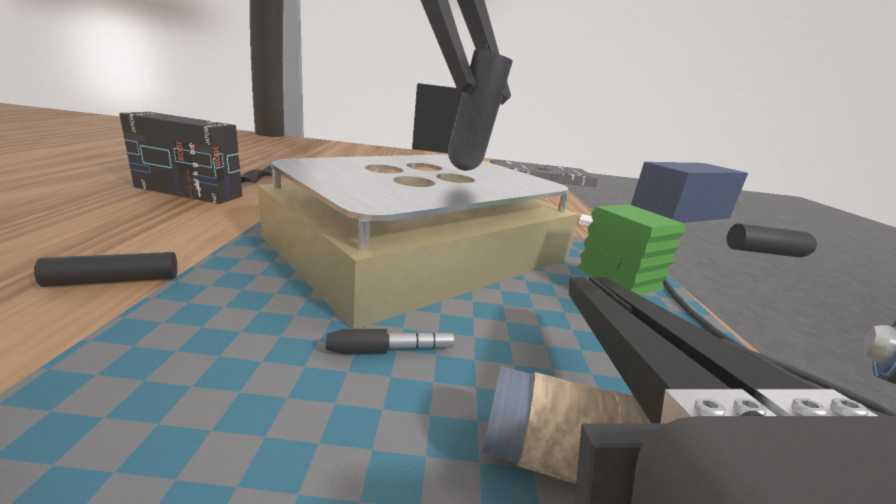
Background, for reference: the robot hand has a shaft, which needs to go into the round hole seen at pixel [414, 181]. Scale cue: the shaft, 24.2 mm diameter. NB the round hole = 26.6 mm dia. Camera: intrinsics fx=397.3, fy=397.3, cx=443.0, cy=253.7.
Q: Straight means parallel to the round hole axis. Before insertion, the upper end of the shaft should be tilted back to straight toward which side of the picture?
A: Left
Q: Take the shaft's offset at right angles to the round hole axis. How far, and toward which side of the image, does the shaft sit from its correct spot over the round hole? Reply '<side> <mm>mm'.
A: right 29.0mm
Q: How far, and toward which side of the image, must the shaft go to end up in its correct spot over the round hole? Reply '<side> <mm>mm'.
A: left 29.0mm
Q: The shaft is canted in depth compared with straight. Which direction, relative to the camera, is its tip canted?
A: Toward the camera
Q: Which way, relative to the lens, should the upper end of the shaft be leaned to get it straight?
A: Toward the lens
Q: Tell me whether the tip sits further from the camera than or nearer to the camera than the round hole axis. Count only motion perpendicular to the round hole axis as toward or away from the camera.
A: further
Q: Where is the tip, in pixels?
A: [461, 169]
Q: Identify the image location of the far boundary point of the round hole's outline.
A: [415, 176]
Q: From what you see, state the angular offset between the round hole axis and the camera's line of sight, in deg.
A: 77°
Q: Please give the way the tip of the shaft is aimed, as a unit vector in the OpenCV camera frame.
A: [-0.26, 0.91, 0.33]
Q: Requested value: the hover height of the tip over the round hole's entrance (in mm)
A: 6.4 mm
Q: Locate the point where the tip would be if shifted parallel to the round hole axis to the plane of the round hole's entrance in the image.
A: [460, 179]
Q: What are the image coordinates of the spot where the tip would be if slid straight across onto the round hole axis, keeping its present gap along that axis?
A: [414, 170]
